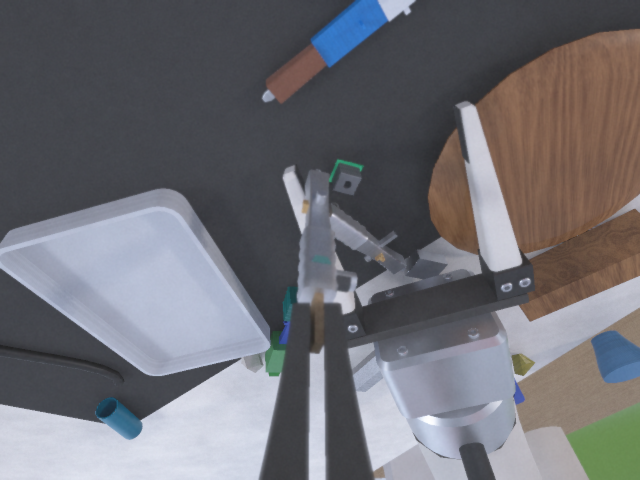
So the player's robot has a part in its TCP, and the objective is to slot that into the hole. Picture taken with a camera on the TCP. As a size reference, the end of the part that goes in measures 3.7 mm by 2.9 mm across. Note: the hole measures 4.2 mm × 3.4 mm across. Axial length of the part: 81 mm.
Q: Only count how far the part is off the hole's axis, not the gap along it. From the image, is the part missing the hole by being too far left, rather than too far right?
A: Yes
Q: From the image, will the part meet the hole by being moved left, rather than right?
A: No
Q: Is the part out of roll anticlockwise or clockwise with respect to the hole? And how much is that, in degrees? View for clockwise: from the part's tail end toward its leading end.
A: Hard to tell from this view: somewhere between 5° clockwise and 30° anticlockwise. A closer look or another angle would help.
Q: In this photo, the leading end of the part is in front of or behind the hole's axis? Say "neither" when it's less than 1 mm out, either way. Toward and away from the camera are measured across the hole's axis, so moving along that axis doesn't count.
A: In front
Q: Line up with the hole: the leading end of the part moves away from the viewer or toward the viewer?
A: Away
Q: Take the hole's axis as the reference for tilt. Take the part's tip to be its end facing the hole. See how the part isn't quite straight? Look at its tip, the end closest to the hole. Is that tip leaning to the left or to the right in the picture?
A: Right
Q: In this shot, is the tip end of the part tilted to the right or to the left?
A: It's tilted to the right.
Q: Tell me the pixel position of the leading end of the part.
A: (317, 172)
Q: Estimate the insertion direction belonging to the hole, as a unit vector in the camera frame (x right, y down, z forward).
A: [-0.04, -0.69, 0.73]
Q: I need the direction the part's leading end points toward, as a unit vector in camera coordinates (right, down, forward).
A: [-0.01, -0.70, 0.72]
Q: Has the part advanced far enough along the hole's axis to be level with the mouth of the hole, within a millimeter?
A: No
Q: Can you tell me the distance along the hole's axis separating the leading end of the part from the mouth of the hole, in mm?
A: 6.1
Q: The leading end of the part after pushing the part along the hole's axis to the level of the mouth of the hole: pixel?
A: (316, 164)
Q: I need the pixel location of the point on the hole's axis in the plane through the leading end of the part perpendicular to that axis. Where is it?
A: (348, 192)
